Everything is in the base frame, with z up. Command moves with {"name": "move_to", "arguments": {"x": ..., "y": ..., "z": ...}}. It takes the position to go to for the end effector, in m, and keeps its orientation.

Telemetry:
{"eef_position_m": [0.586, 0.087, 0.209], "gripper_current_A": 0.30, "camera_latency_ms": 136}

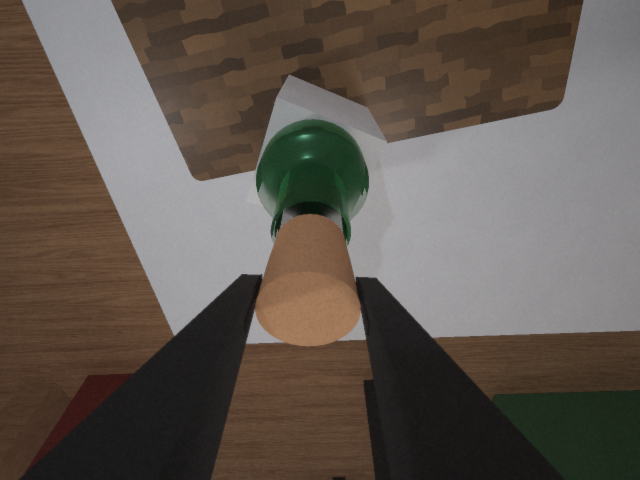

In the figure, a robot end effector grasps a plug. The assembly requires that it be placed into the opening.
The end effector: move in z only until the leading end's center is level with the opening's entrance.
{"name": "move_to", "arguments": {"x": 0.586, "y": 0.087, "z": 0.201}}

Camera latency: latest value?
136 ms

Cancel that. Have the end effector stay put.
{"name": "move_to", "arguments": {"x": 0.586, "y": 0.087, "z": 0.209}}
